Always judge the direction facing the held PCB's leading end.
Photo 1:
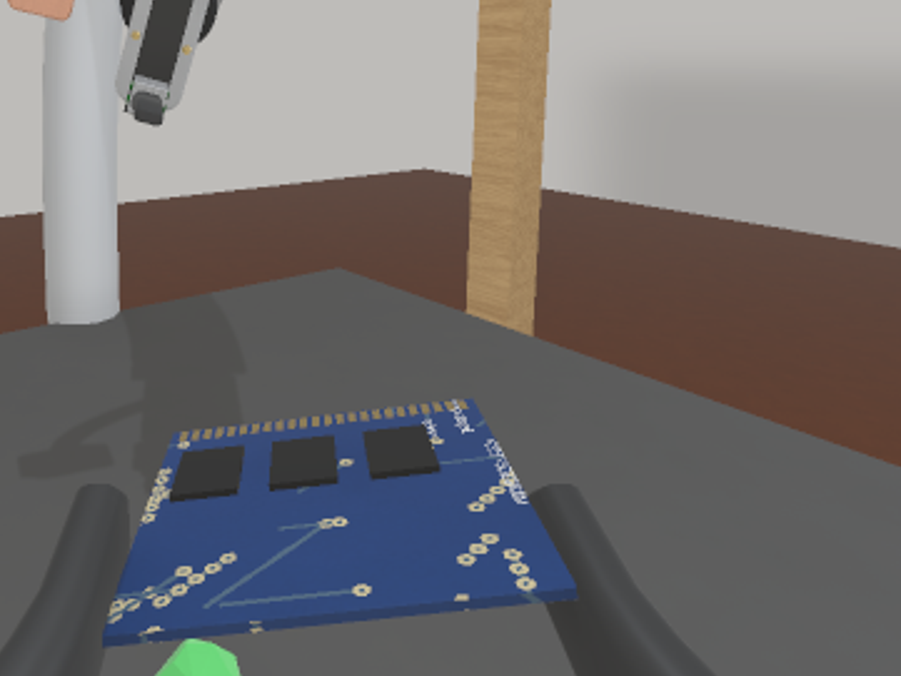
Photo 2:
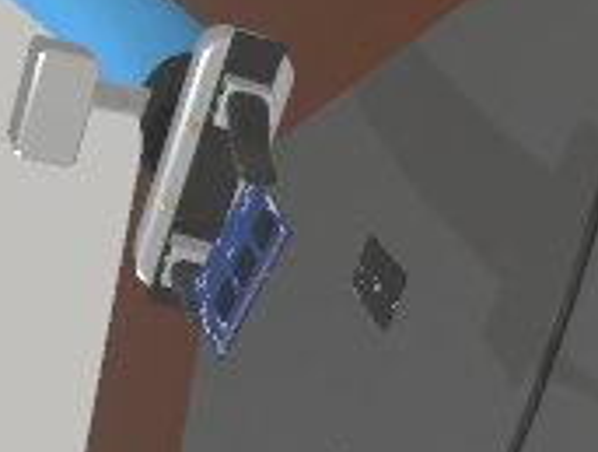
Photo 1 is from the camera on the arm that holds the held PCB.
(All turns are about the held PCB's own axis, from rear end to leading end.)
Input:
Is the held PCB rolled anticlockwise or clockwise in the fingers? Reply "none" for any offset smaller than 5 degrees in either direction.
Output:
Clockwise
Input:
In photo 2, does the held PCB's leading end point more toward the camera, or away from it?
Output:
Toward
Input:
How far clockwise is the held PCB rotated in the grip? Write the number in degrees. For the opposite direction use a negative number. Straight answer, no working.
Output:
8
